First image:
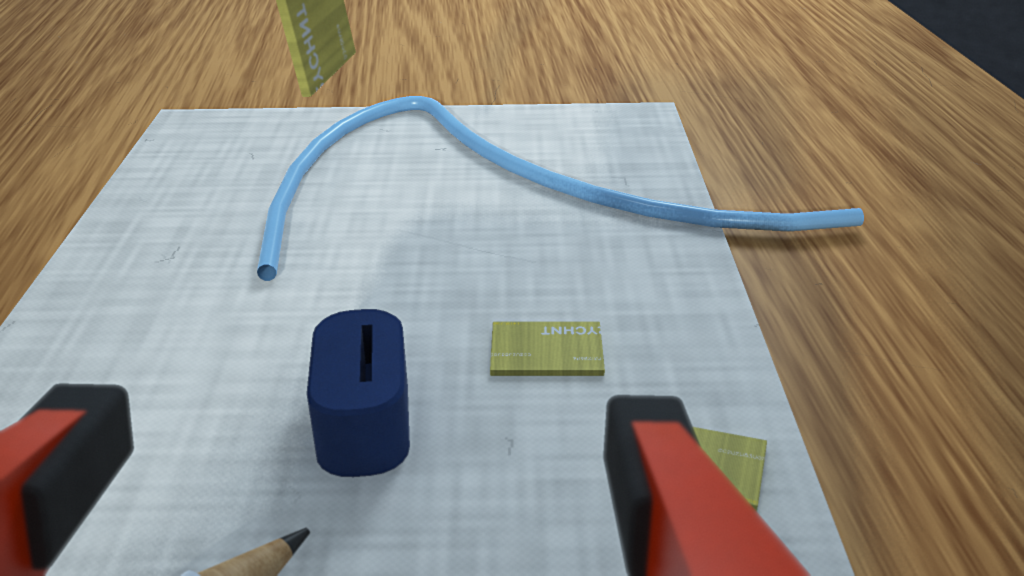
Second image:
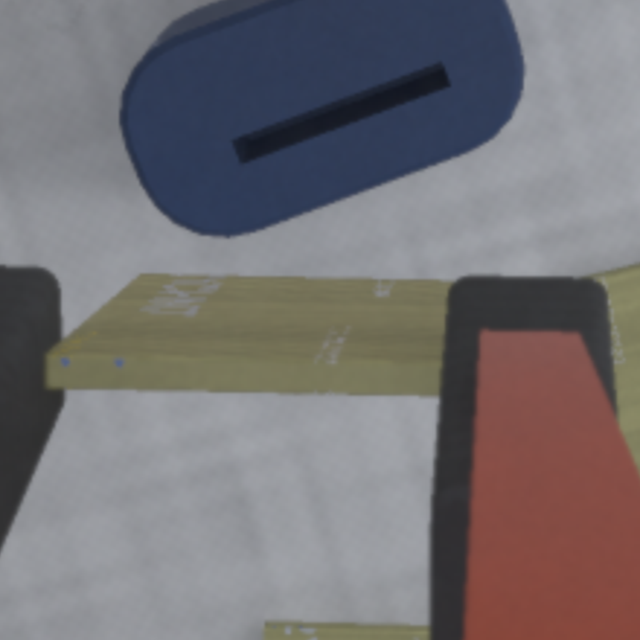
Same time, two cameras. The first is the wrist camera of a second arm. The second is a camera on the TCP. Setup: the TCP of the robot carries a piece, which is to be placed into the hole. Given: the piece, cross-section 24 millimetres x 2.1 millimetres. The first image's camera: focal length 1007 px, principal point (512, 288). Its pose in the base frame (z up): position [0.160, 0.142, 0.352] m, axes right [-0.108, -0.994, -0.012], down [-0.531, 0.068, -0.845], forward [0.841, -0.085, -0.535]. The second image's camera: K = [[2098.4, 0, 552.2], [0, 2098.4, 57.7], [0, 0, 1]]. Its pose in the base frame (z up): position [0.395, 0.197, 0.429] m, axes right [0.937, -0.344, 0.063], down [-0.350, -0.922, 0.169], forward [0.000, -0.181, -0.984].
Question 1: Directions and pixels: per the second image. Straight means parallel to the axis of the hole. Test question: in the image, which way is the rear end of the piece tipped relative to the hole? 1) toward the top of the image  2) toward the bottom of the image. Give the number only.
1
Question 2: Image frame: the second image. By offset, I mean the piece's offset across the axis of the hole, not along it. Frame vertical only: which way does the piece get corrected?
Toward the bottom
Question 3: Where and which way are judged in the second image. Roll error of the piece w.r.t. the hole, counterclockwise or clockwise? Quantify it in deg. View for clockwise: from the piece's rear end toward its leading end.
22° clockwise
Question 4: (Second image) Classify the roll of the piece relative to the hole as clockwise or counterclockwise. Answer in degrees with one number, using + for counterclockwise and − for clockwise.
-22
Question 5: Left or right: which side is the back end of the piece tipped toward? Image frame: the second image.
Left
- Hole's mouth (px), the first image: (366, 352)
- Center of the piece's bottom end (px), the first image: (330, 74)
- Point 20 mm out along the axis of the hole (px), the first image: (359, 285)
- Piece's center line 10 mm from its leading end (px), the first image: (319, 29)
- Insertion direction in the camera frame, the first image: [0.01, 0.84, 0.53]
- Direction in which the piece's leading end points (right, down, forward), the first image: [0.14, 0.83, 0.54]
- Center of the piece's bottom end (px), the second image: (300, 290)
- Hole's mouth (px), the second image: (341, 113)
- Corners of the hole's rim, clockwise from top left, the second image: (230, 140), (442, 61), (451, 86), (240, 164)
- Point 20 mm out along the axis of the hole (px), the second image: (334, 151)
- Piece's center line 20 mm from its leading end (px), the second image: (268, 339)
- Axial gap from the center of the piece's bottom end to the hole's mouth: 74.1 mm
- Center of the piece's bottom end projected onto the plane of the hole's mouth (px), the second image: (337, 103)
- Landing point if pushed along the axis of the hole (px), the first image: (361, 352)
